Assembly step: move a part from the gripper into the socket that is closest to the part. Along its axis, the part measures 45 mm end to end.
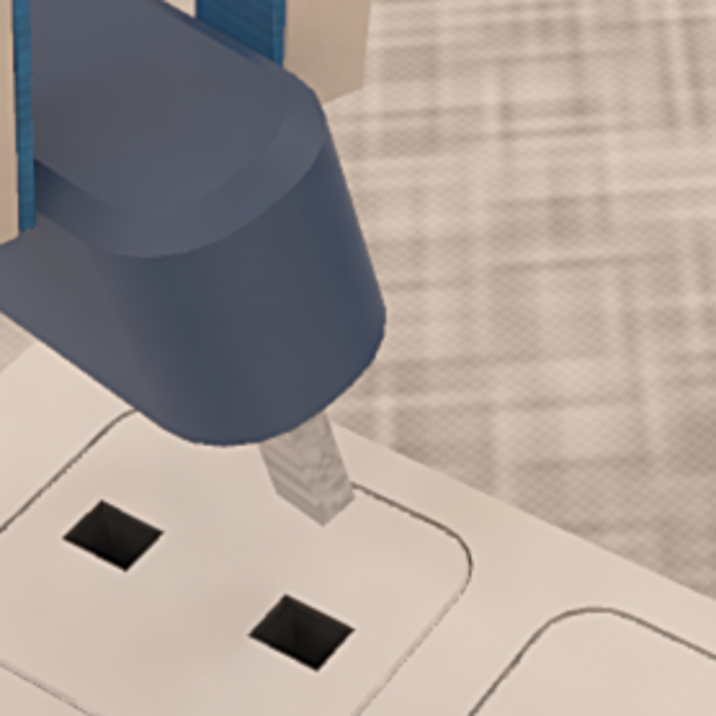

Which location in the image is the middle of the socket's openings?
[205, 582]
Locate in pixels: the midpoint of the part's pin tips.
[237, 442]
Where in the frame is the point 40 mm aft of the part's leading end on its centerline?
[110, 125]
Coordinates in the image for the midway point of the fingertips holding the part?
[118, 149]
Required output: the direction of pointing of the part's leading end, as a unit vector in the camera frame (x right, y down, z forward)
[0.16, 0.68, 0.72]
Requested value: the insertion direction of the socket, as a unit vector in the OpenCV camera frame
[0.06, 0.73, 0.69]
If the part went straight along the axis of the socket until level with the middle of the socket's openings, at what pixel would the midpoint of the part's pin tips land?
[249, 497]
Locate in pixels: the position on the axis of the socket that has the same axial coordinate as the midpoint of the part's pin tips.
[192, 528]
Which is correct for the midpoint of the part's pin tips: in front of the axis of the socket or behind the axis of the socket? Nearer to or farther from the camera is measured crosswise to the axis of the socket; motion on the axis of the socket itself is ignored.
Behind
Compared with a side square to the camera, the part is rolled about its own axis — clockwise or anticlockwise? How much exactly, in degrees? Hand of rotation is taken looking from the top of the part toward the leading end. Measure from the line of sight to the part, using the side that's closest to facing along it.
Anticlockwise, 25 degrees
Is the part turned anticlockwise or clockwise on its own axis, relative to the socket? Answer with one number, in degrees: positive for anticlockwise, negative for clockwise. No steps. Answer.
-10
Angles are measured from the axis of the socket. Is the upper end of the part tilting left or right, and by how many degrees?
Left, 7 degrees
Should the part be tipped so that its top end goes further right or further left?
right
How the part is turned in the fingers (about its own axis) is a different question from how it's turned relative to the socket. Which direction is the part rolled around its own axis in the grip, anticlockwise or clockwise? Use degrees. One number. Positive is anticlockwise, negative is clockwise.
-1
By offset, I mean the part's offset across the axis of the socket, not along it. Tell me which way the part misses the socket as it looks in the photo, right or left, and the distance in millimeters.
Right, 5.6 millimeters
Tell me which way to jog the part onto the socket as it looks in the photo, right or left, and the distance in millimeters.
Left, 5.6 millimeters
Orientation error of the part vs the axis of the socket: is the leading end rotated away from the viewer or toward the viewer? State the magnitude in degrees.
Away, 1 degree
